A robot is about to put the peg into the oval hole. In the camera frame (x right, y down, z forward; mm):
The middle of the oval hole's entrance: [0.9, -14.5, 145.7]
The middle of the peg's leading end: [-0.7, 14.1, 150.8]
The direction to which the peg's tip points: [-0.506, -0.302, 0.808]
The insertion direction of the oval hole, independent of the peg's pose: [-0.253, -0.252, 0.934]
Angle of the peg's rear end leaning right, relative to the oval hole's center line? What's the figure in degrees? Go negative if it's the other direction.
16
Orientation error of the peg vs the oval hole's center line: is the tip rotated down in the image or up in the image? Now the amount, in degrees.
up, 5°
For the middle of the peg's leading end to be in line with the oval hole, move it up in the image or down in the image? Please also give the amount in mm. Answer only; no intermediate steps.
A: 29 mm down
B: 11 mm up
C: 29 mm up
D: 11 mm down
C
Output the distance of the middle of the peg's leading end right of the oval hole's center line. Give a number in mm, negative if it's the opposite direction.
-2
